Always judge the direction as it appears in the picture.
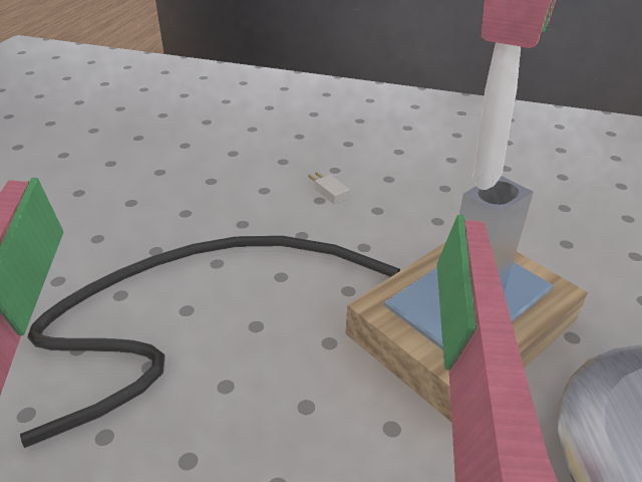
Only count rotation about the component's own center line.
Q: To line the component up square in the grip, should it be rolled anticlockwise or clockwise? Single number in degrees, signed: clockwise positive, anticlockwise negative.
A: -30

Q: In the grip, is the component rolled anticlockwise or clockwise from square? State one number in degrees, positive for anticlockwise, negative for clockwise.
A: -30
